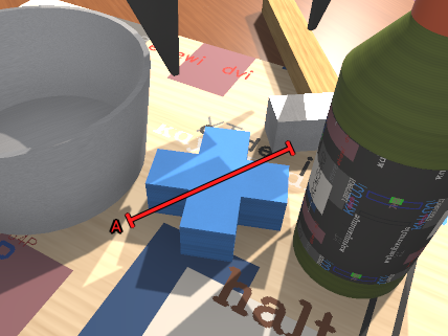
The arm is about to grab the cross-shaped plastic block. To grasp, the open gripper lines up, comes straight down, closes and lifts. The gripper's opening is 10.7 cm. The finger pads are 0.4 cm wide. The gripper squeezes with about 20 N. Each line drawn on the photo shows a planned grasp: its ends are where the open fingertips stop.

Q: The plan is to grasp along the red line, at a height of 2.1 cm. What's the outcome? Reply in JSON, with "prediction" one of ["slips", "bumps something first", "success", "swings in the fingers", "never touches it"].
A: {"prediction": "success"}
